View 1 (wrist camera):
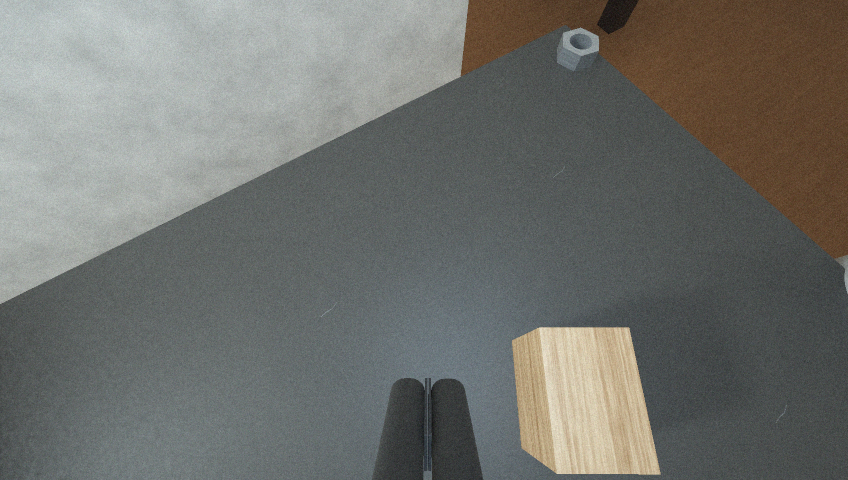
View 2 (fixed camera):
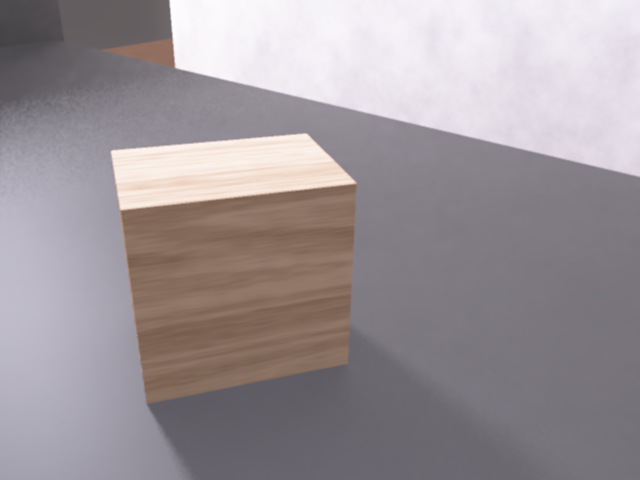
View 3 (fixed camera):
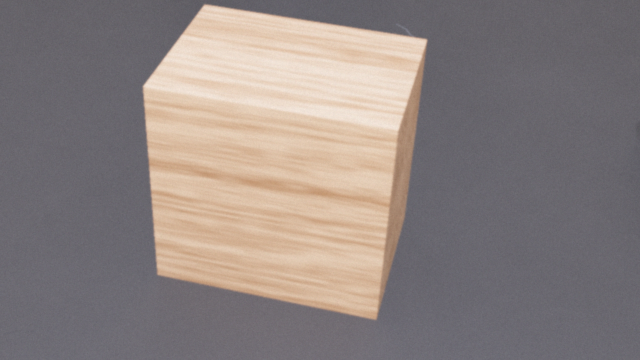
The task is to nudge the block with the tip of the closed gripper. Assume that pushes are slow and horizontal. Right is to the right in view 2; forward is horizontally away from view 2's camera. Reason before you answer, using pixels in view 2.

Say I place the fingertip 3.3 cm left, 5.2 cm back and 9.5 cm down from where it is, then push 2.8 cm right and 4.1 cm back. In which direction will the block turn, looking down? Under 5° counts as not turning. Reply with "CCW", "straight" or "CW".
Center of mass: [232, 259]
Path: [97, 157] to [141, 197]
Looking along the push, its line passes 2.6 cm right of the center of mass.
Pushing on the right turns it counterclockwise.
Answer: CCW
